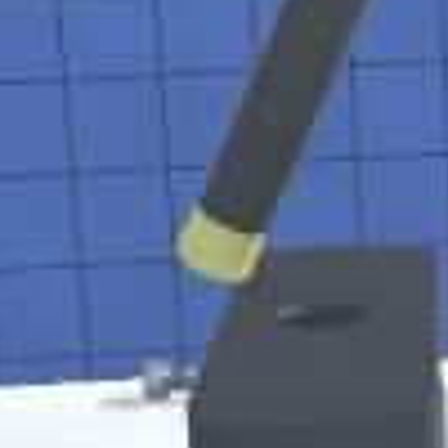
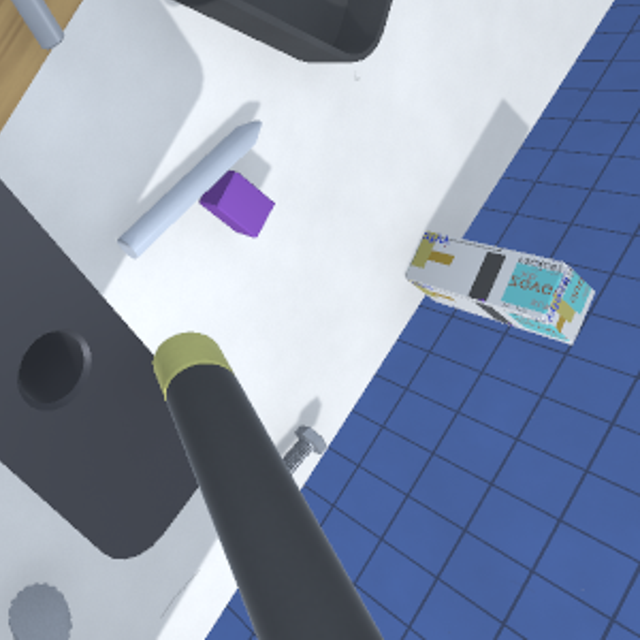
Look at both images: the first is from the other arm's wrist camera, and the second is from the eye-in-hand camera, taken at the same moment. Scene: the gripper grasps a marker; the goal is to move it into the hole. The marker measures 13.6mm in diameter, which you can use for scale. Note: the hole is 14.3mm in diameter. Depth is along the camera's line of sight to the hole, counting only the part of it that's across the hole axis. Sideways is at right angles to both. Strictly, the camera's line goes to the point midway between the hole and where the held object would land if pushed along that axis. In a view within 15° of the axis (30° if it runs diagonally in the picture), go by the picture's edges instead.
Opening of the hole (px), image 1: (320, 315)
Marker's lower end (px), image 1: (211, 265)
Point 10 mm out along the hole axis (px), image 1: (317, 256)
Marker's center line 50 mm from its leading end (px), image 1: (321, 10)
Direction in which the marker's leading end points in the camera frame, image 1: [-0.41, 0.86, 0.29]
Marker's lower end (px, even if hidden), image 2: (185, 357)
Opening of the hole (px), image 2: (55, 369)
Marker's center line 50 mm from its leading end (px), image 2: (310, 622)
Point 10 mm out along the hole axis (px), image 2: (84, 395)
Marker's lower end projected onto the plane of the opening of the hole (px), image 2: (169, 347)
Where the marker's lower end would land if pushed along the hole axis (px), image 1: (213, 291)
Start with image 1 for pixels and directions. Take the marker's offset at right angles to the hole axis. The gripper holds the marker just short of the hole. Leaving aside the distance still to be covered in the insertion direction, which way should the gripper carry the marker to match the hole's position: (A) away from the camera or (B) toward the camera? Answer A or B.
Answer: B
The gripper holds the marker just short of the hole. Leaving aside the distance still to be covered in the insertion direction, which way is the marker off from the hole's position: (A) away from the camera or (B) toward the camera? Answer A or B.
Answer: A
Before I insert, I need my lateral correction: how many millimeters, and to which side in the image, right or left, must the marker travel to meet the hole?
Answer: 18 mm, right
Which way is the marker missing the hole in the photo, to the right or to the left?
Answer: It's missing it to the left.
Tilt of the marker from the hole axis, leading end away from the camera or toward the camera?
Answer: Away
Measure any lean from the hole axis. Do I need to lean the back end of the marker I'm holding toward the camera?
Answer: No.
